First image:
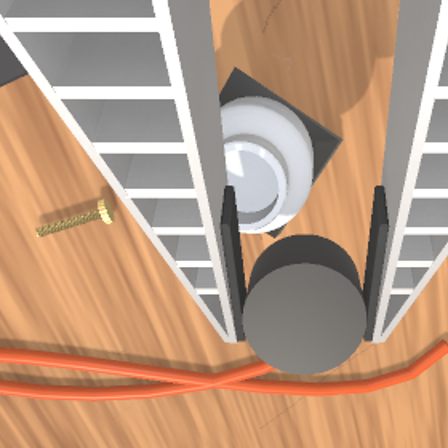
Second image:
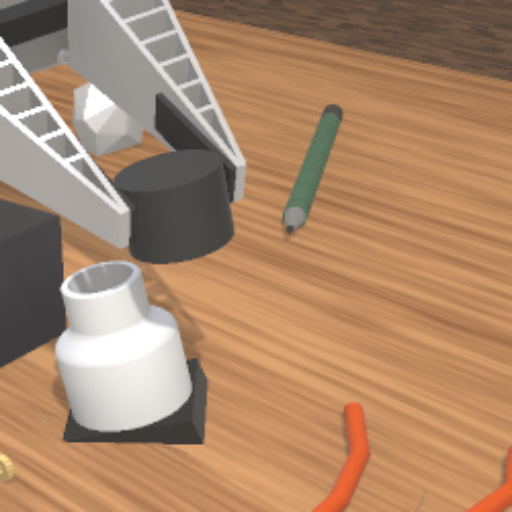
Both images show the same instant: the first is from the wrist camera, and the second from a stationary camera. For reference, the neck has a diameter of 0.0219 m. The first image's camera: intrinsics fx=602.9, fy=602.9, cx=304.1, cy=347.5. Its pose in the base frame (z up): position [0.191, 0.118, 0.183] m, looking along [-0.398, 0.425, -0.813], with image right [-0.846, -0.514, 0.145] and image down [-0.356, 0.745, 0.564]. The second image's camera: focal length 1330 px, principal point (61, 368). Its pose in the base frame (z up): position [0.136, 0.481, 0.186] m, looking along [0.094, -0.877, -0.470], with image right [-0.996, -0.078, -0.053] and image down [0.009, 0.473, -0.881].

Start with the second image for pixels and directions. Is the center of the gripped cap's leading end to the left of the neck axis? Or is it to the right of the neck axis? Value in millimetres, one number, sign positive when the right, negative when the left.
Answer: 22.8
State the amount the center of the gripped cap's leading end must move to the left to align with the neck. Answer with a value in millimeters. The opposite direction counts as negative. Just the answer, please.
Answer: 22.8
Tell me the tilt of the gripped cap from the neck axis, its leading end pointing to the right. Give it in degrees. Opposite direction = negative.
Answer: -1.4
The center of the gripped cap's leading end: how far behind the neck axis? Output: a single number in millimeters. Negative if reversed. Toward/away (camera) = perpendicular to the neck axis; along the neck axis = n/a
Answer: -13.4
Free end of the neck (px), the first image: (242, 188)
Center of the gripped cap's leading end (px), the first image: (304, 286)
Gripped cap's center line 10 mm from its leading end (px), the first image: (304, 304)
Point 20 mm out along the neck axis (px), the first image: (231, 211)
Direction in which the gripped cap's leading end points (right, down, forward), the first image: [0.00, -0.49, 0.87]
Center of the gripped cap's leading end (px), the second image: (181, 241)
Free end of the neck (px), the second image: (99, 278)
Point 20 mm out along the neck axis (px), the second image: (81, 209)
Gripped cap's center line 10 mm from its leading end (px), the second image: (174, 204)
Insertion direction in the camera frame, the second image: [0.25, 0.87, 0.43]
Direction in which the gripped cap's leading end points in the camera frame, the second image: [0.23, 0.87, 0.44]
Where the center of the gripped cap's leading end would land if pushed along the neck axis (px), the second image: (189, 276)
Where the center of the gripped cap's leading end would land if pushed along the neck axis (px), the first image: (305, 272)
